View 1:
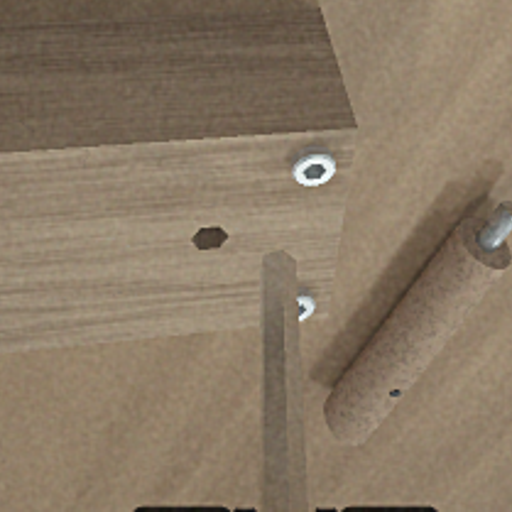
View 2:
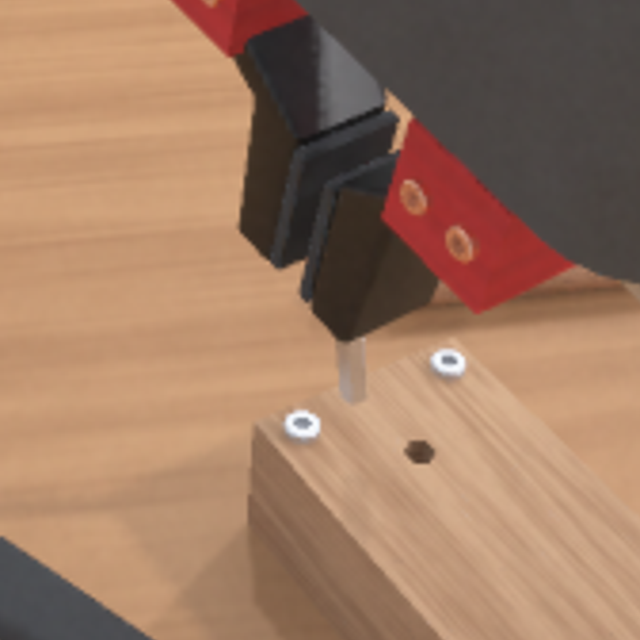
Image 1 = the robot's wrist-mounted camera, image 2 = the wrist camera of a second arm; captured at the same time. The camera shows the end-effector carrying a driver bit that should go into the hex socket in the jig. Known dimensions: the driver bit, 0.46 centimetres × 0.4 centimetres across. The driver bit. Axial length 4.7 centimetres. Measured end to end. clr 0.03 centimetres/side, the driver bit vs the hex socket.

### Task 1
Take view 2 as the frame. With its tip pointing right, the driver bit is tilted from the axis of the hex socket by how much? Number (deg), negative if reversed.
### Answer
5

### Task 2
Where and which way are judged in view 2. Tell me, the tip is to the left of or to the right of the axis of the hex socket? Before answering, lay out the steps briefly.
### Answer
Tip at (354, 393), hex socket at (419, 452)
Gap along the axis ≈ 11.1 mm
Pushed straight in, it lands at (348, 444)
Its miss has a component of 71.6 px left
Scale that way ≈ 6.48 px/mm
Offset = 71.6 / 6.48 = 11.0 mm
=> left

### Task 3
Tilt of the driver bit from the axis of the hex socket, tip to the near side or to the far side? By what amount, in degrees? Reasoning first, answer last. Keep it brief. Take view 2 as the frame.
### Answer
If it were straight, the driver bit would be seen about 46° from end-on
It's seen about 29° from end-on
Its rear end leans 46 - 29 = 17° to the near side, so its tip points to the far side
=> 17° to the far side

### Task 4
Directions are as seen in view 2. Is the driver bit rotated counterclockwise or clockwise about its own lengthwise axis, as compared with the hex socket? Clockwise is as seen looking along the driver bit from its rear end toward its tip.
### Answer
counterclockwise
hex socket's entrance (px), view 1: (209, 238)
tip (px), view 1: (278, 263)
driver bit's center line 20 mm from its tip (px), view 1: (280, 397)
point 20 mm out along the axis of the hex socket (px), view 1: (227, 383)
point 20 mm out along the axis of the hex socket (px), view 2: (434, 358)
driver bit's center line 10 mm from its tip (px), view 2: (351, 359)
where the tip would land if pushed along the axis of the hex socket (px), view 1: (264, 190)

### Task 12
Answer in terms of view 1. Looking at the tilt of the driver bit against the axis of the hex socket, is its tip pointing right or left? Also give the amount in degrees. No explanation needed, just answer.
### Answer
7° right

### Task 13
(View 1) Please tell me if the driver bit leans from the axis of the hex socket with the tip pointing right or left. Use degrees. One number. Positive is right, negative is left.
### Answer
7
